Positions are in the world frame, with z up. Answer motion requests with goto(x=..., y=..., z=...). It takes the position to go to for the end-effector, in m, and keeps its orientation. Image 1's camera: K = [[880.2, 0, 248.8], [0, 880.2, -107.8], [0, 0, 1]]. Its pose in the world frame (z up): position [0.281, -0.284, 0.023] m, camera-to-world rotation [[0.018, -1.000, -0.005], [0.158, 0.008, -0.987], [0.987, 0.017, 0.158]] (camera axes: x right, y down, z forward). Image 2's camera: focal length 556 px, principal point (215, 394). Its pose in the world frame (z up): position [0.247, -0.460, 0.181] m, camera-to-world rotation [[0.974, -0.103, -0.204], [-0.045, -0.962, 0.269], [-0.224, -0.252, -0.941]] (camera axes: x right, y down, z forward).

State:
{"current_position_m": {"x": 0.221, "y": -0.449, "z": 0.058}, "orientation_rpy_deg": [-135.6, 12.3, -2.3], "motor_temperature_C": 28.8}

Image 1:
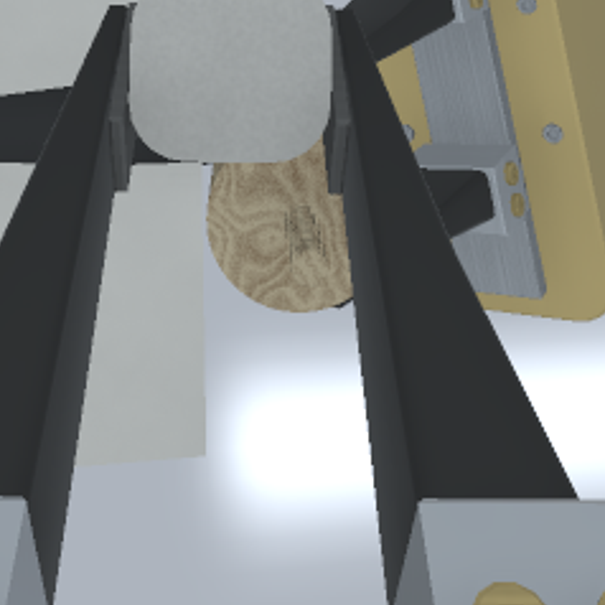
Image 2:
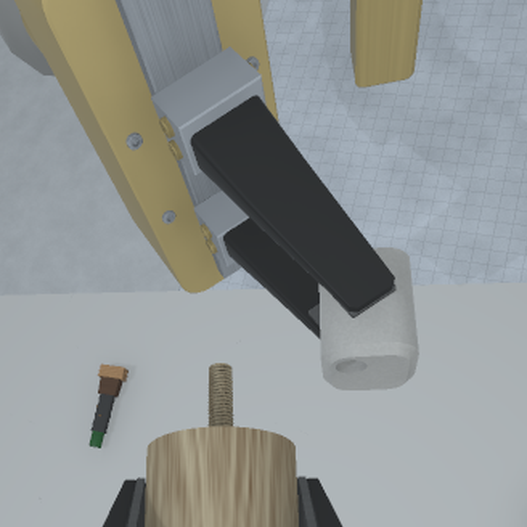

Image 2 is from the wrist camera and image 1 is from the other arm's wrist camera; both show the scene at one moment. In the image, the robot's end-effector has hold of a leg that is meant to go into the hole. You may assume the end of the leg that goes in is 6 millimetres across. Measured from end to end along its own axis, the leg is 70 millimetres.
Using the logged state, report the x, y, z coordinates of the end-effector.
{"x": 0.221, "y": -0.449, "z": 0.058}
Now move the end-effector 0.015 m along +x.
goto(x=0.236, y=-0.449, z=0.058)
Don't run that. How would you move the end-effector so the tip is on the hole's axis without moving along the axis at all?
goto(x=0.252, y=-0.452, z=0.050)
